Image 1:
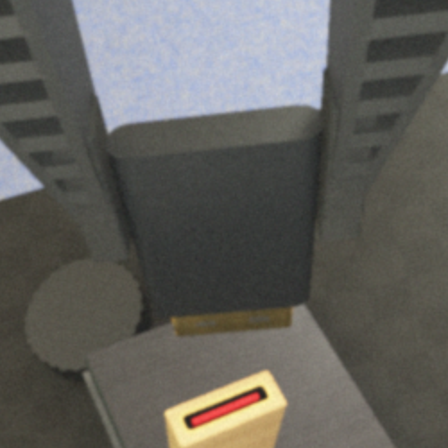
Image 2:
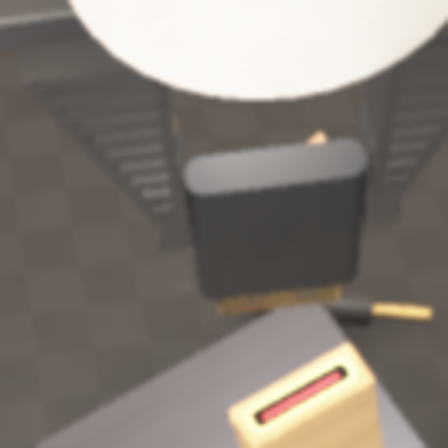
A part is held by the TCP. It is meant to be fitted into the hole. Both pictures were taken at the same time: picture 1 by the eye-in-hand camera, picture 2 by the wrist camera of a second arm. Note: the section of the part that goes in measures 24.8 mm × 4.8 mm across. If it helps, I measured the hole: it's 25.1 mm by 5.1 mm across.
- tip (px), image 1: (233, 323)
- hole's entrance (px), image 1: (226, 407)
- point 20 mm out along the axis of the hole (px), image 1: (229, 369)
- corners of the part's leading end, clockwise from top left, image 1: (175, 319), (290, 310), (292, 328), (175, 337)
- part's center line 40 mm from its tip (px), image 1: (215, 153)
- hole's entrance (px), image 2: (300, 395)
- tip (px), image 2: (278, 298)
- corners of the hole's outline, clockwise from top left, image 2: (248, 413), (342, 360), (353, 376), (258, 430)
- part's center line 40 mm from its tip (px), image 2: (275, 178)
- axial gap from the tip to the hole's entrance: 38.9 mm
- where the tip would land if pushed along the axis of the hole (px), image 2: (300, 394)
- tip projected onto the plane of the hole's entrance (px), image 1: (226, 407)

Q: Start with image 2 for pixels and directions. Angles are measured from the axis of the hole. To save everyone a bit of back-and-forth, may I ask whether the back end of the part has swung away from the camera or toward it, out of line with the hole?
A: Toward

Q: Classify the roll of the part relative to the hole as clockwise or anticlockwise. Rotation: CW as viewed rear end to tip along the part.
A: clockwise

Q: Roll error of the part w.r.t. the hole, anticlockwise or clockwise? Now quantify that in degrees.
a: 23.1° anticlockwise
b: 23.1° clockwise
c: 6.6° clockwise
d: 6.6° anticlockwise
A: b

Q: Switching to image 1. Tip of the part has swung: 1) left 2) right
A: 2

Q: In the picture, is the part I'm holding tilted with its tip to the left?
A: No

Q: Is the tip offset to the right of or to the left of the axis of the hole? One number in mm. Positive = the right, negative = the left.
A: 0.0
